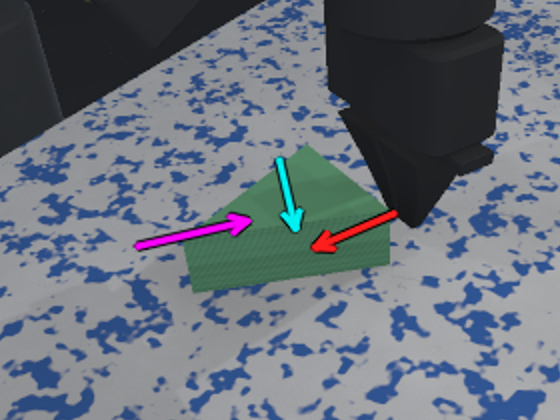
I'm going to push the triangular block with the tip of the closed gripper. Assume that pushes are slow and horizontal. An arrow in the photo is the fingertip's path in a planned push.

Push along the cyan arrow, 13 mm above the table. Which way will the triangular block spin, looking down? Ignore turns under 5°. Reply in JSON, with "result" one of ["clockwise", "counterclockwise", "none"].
{"result": "clockwise"}
